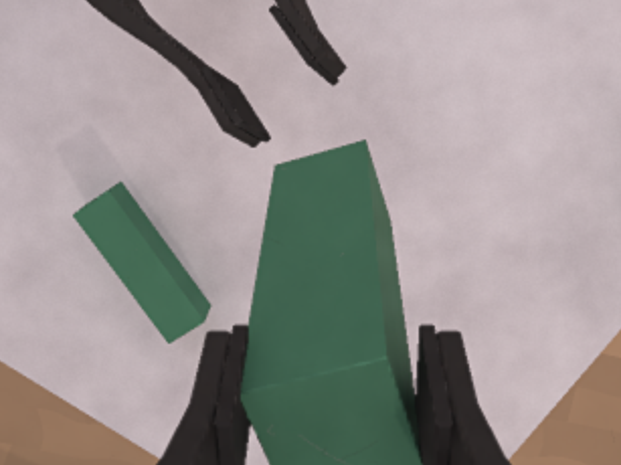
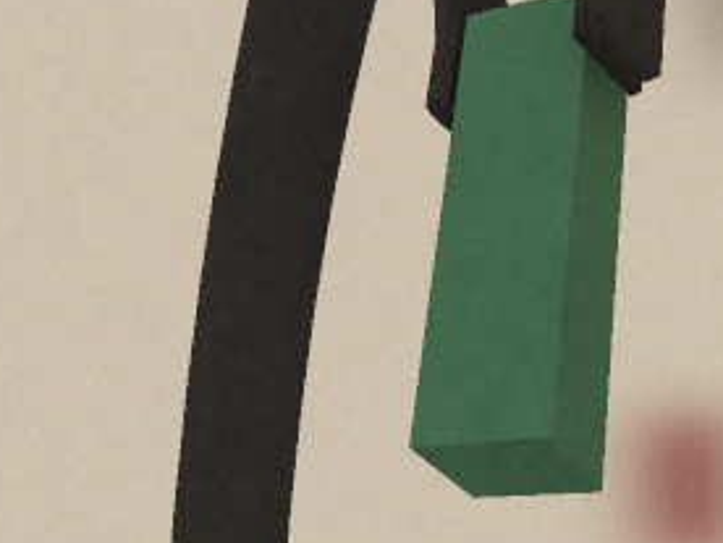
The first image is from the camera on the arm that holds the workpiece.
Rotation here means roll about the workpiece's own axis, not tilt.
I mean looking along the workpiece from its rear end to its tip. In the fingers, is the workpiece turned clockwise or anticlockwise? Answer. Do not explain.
Anticlockwise
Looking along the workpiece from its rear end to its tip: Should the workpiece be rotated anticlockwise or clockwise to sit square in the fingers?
Clockwise
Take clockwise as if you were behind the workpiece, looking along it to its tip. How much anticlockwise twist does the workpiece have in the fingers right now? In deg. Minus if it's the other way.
17.0
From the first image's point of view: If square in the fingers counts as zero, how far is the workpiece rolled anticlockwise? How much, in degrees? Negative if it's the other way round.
17.0
